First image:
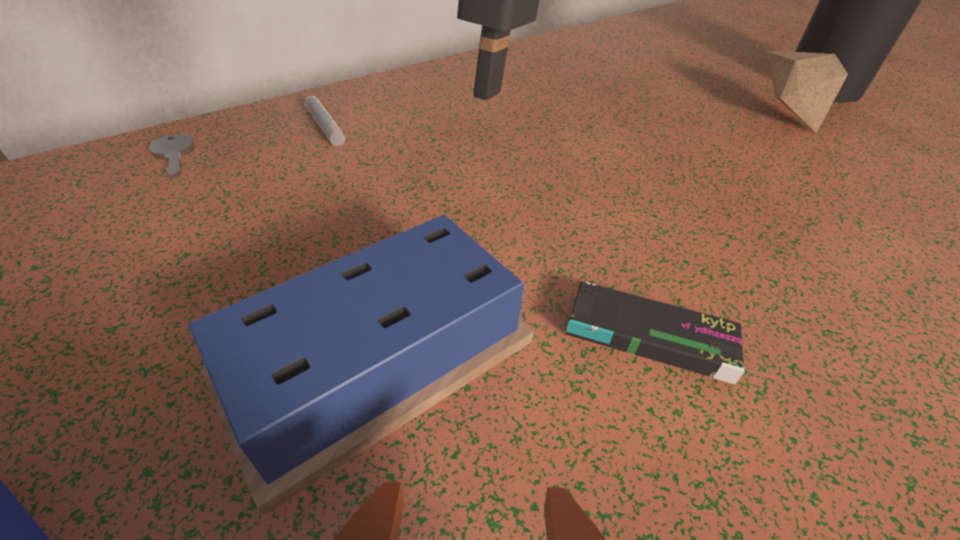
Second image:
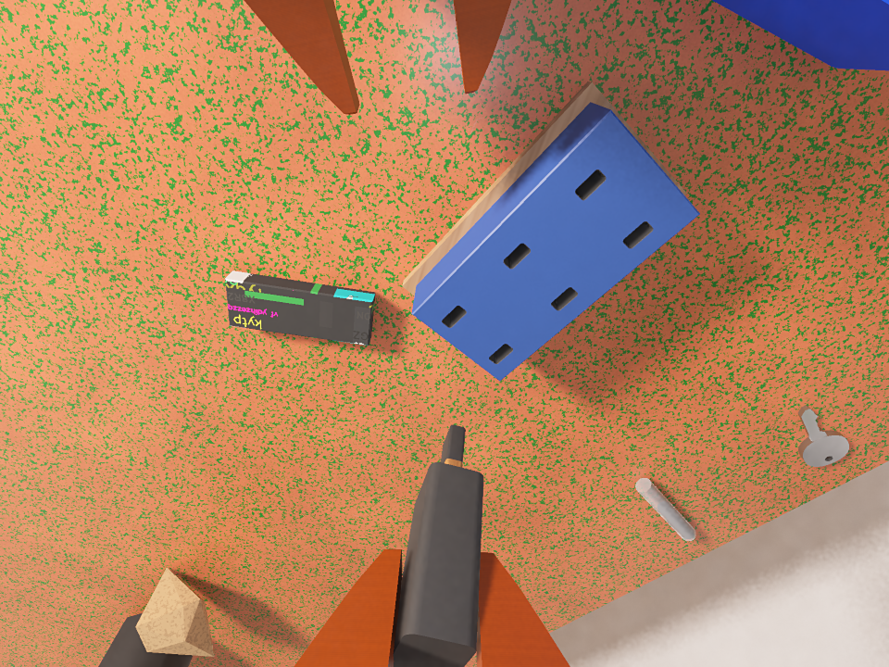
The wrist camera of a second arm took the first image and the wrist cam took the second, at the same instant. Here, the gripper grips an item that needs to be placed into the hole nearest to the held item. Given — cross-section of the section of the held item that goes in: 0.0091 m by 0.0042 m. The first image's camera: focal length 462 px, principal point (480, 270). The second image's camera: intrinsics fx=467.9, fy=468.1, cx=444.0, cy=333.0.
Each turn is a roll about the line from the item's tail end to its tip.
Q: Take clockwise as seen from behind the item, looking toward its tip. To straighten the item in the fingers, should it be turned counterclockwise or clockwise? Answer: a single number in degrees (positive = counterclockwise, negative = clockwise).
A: 12.9
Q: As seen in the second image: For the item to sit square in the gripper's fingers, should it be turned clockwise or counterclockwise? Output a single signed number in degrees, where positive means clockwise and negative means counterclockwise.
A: -12.9
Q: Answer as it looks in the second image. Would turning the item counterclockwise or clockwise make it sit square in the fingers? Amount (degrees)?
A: counterclockwise, 12.9°
